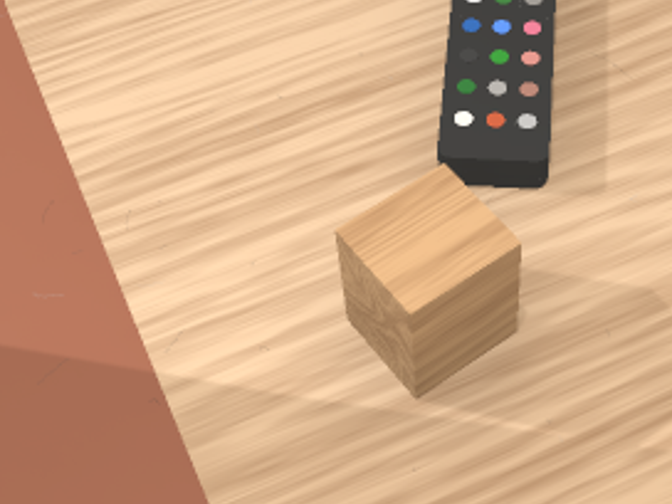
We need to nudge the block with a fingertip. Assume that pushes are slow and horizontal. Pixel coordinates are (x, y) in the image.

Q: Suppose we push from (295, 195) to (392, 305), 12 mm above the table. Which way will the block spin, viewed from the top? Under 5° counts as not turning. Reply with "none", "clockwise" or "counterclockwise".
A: counterclockwise
